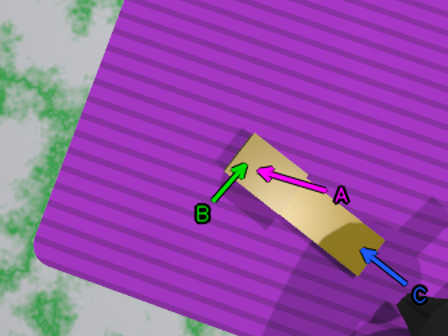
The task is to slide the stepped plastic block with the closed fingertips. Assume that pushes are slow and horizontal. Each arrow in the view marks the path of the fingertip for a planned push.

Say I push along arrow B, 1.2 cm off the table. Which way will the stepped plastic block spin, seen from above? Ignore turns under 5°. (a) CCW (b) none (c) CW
c
